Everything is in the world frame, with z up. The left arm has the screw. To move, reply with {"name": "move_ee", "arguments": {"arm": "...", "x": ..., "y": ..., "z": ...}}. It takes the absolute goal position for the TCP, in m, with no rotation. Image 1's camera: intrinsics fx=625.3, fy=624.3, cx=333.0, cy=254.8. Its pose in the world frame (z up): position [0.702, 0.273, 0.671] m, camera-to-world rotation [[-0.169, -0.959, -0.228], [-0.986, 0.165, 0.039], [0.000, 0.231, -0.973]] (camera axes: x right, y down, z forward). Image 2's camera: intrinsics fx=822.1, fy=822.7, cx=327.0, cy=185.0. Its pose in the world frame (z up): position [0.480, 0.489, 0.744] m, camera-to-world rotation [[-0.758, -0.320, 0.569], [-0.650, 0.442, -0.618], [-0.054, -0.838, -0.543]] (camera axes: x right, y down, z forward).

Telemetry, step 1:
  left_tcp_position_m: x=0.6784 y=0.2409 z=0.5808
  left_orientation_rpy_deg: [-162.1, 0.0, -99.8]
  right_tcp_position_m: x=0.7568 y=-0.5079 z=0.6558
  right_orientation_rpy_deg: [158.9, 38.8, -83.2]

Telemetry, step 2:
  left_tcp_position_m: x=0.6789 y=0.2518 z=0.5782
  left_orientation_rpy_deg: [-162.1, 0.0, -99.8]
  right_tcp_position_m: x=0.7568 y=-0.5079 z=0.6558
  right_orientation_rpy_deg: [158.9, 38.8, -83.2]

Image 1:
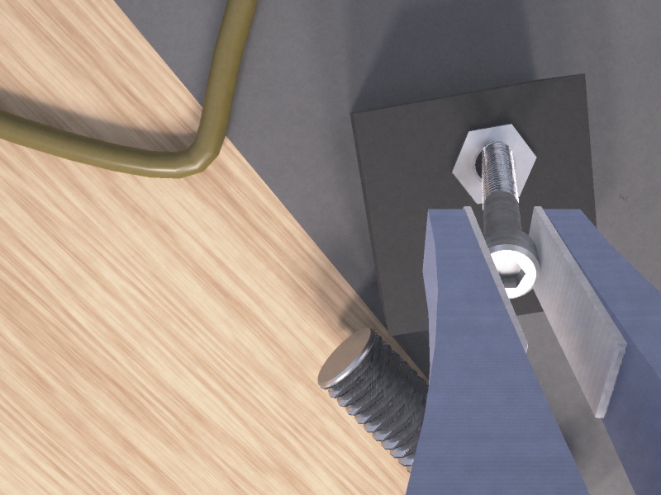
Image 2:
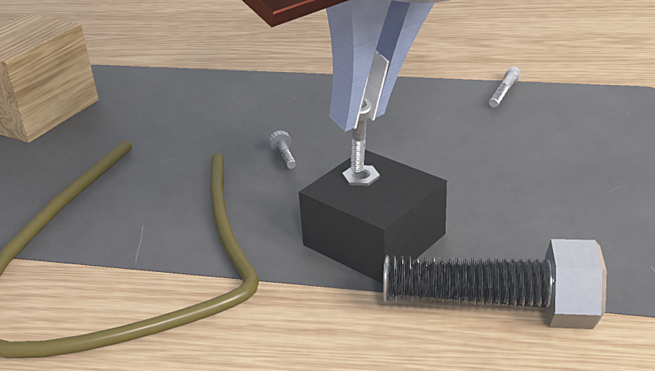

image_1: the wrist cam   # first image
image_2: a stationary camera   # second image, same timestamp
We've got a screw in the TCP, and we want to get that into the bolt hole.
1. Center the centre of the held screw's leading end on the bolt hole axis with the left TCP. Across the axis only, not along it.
{"name": "move_ee", "arguments": {"arm": "left", "x": 0.6766, "y": 0.2519, "z": 0.5782}}
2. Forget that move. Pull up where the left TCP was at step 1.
x=0.6784 y=0.2409 z=0.5808
